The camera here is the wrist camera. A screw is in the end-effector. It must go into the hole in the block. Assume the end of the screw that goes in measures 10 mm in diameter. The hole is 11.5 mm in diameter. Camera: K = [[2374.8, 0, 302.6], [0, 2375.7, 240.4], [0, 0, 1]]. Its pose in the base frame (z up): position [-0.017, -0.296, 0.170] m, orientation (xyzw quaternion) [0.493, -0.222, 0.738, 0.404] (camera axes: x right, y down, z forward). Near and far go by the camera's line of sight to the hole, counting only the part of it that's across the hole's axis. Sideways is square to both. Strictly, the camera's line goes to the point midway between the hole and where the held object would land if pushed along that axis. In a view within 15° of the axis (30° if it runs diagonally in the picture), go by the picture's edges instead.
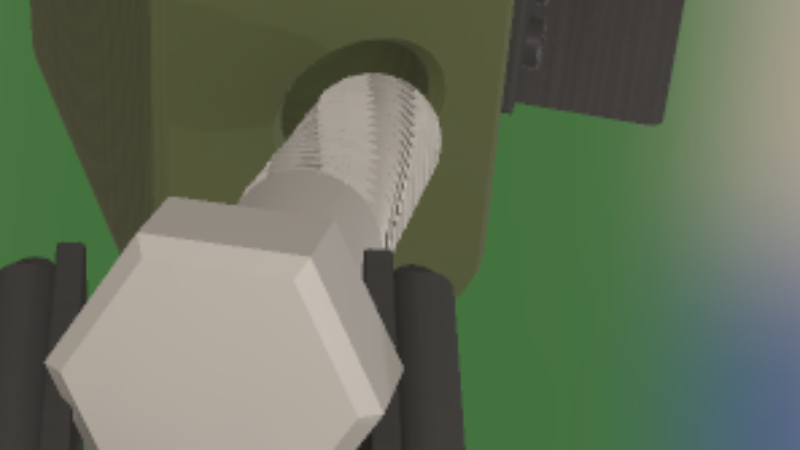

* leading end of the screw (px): (375, 137)
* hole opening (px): (359, 111)
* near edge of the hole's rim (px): (331, 62)
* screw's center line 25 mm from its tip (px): (309, 238)
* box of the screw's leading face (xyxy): [309, 72, 441, 201]
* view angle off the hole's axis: 46°
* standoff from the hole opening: 3.1 mm
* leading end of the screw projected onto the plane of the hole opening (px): (360, 110)
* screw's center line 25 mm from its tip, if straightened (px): (513, 381)

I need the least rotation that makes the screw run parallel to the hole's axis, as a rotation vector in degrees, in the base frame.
[10, 36, 16]

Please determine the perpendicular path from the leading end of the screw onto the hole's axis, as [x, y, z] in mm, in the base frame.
[0.0, -0.1, 0.0]

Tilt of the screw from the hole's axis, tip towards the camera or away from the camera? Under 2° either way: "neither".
away

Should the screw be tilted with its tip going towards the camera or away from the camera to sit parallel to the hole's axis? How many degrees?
38° towards

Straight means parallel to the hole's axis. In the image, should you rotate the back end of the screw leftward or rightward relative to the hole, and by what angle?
Rightward, 15°

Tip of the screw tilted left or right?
Right

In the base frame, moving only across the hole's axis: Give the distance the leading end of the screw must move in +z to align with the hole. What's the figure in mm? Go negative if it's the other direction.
0.0
